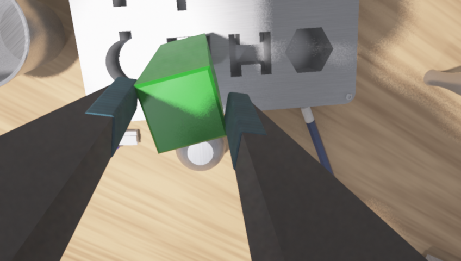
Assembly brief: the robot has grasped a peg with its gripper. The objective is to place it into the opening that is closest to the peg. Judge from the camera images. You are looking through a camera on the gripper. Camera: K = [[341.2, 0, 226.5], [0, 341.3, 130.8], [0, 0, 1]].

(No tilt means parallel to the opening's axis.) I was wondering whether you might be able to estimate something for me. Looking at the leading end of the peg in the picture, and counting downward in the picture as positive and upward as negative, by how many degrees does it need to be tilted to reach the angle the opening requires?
+7°

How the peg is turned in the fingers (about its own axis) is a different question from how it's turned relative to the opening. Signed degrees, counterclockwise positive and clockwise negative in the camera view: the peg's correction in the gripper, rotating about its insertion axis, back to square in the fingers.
-23°

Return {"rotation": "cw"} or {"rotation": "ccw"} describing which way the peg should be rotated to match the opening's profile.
{"rotation": "cw"}

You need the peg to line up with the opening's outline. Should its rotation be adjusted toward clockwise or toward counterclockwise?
It should be adjusted toward clockwise.
